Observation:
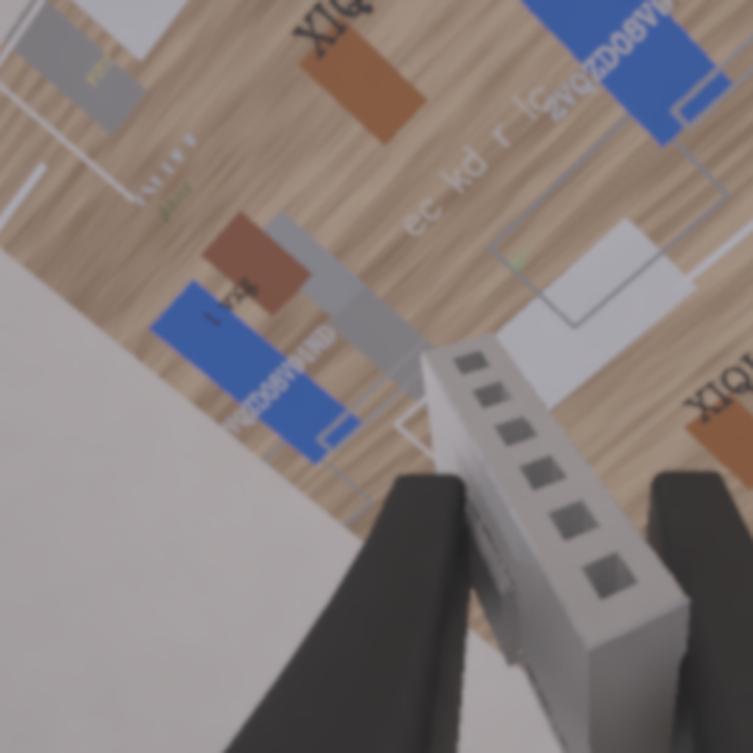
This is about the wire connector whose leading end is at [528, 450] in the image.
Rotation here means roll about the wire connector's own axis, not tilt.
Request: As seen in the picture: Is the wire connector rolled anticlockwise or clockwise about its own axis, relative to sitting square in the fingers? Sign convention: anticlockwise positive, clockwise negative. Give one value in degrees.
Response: 26
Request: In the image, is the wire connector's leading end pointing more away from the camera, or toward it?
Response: Toward
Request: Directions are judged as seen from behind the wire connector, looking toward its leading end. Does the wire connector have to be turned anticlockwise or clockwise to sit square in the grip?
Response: Anticlockwise
